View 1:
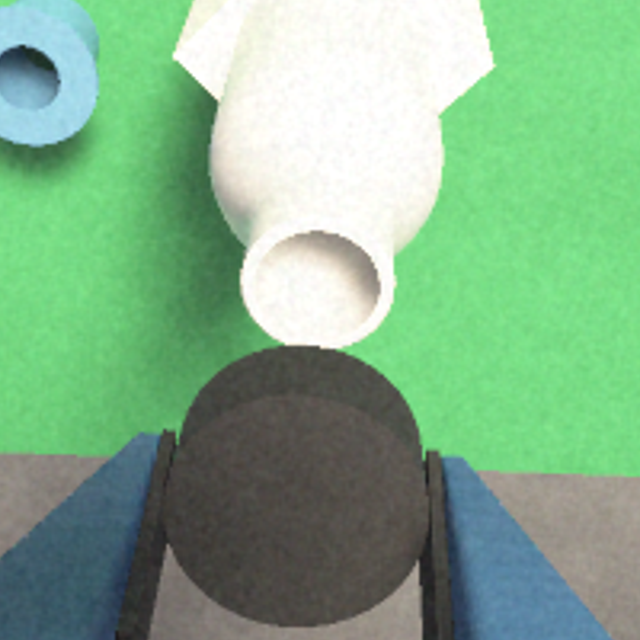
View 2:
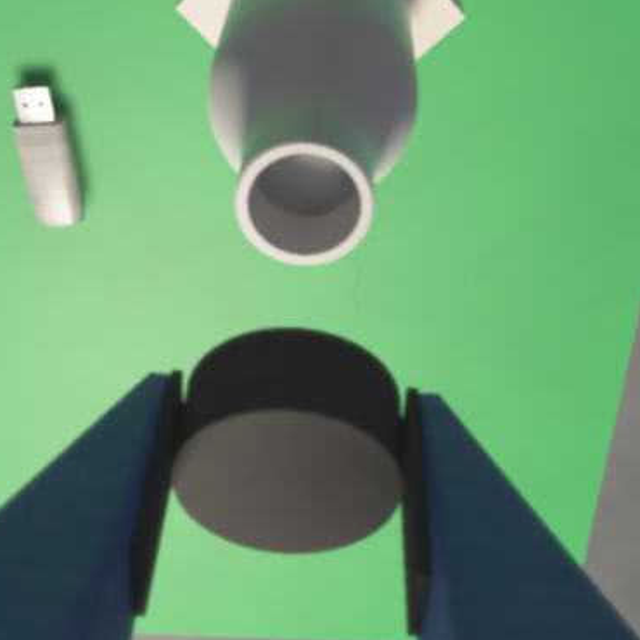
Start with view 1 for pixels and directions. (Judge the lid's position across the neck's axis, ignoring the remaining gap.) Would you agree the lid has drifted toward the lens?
Yes
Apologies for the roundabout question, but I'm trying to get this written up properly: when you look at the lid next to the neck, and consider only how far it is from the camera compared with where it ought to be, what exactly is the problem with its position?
It's too close to the camera
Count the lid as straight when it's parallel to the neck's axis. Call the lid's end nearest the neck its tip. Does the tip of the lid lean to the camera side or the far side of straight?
It leans to the far side, by 10°.
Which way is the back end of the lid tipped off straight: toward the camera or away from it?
The back end is tipped toward the camera.
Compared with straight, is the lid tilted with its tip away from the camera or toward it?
It's tilted with its tip away from the camera.
